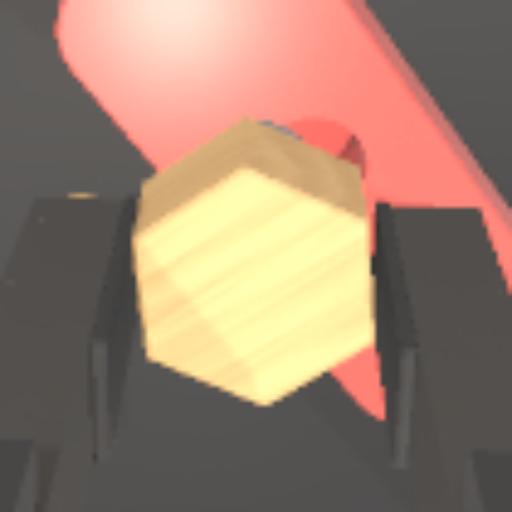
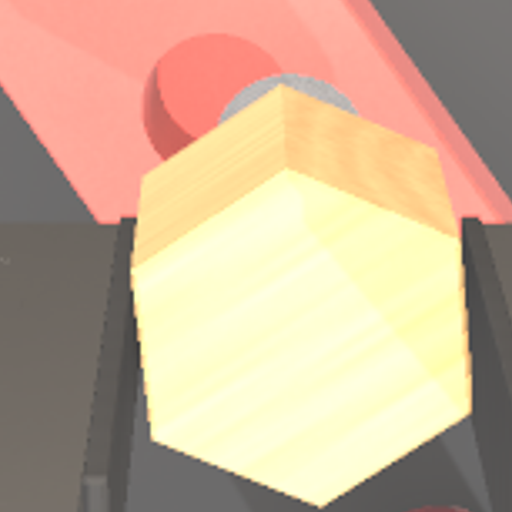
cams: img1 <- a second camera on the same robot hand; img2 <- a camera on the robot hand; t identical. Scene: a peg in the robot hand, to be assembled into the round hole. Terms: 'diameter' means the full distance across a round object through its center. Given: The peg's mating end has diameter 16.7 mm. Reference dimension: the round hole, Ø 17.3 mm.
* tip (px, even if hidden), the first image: (257, 168)
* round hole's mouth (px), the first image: (310, 168)
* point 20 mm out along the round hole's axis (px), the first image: (325, 238)
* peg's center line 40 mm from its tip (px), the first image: (255, 284)
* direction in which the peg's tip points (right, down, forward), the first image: [0.01, -0.40, 0.92]
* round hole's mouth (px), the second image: (217, 108)
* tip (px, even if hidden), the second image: (289, 137)
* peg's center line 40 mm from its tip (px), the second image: (303, 331)
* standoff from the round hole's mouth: 3.4 mm
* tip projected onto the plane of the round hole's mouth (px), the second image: (291, 129)
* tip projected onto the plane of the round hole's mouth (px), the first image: (256, 157)
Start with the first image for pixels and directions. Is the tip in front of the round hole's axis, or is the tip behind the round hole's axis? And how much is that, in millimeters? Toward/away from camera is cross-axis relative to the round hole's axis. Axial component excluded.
in front, 3.6 mm
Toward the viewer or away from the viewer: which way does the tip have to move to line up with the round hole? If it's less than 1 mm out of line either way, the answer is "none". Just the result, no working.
away
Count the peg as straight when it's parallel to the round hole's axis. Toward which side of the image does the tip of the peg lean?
Right
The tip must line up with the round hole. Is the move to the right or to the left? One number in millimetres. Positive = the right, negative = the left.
7.8
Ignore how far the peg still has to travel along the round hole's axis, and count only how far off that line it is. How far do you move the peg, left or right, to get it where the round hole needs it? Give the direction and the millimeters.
7.8 mm right
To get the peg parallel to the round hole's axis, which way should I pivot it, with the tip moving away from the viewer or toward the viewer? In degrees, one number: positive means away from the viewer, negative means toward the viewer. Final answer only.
-9
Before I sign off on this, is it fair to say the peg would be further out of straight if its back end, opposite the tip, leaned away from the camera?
No
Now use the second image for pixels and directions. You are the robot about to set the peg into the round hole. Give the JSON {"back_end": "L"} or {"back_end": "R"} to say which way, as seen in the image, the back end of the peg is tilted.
{"back_end": "R"}
